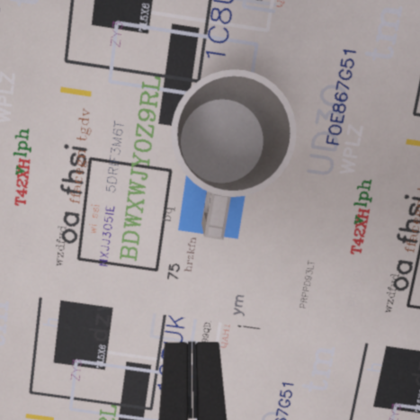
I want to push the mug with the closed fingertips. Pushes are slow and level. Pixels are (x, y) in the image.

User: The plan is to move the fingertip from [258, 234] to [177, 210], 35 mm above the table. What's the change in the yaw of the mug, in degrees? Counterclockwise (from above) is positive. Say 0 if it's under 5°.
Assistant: -36
